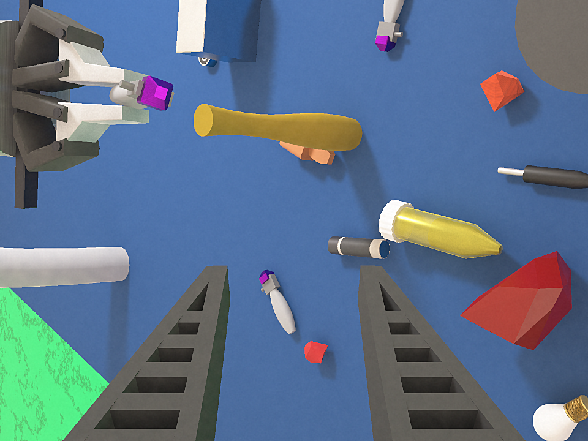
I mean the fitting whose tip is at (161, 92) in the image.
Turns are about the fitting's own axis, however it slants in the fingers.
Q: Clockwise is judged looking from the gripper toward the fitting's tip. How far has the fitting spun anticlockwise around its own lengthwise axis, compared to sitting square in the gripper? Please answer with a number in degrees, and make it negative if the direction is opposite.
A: +13

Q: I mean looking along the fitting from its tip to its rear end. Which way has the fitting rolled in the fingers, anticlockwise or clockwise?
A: clockwise

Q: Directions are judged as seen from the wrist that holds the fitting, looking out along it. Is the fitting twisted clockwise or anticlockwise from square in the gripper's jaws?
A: anticlockwise
